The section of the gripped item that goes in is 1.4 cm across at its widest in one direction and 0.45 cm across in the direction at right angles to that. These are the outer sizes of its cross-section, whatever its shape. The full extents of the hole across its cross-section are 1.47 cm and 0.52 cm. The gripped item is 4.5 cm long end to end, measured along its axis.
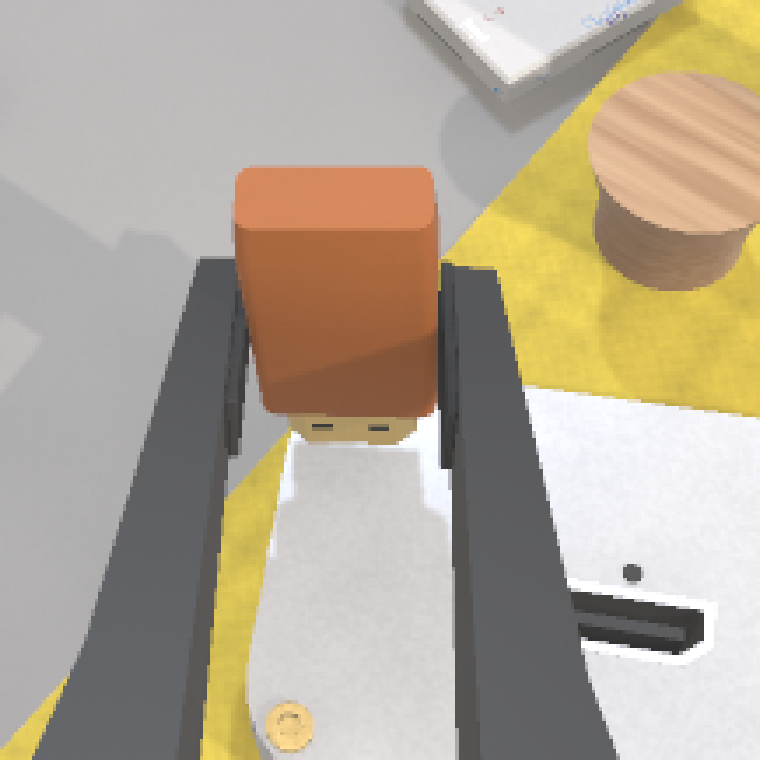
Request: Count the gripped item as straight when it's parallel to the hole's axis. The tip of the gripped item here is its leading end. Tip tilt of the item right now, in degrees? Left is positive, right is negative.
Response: -2.1°

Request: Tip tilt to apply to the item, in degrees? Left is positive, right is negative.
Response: +2.1°

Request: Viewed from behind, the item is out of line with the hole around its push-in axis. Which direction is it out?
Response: Counterclockwise

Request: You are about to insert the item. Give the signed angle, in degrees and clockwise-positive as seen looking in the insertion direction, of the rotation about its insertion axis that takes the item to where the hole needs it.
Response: +6.6°

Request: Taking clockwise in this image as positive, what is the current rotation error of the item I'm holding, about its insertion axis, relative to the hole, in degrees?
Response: -6.6°

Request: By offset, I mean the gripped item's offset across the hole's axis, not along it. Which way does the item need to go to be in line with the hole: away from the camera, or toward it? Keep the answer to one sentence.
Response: It needs to go toward the camera.

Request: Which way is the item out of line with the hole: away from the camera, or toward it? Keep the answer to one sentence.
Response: It is out of line away from the camera.

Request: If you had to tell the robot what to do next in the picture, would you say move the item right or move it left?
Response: I'd say move it right.

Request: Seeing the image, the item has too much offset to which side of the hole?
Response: The left

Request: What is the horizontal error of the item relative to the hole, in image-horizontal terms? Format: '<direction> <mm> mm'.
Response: left 32.1 mm
